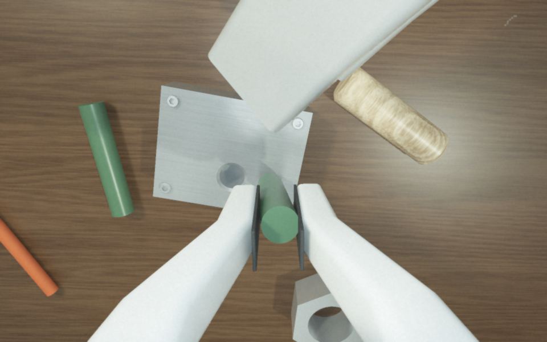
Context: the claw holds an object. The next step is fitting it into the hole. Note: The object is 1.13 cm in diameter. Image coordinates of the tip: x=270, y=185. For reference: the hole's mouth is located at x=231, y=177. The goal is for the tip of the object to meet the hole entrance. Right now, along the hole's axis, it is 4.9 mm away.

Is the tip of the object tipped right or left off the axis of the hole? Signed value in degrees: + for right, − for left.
-2
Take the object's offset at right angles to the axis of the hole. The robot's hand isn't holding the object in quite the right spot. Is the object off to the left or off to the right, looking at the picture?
It's off to the right.
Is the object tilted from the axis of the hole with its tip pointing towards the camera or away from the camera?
away
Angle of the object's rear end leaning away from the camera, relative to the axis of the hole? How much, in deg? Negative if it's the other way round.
-10
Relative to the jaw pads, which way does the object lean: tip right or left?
left
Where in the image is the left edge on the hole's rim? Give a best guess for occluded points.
x=219, y=175
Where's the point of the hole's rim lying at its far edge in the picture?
x=230, y=189
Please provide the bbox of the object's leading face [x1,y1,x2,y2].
[257, 172, 282, 197]
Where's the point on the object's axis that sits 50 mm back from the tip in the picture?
x=278, y=218
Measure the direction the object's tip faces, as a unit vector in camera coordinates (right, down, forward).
[-0.06, -0.16, 0.98]
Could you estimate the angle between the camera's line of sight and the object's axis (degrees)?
12 deg
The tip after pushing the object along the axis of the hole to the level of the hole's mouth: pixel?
x=270, y=181
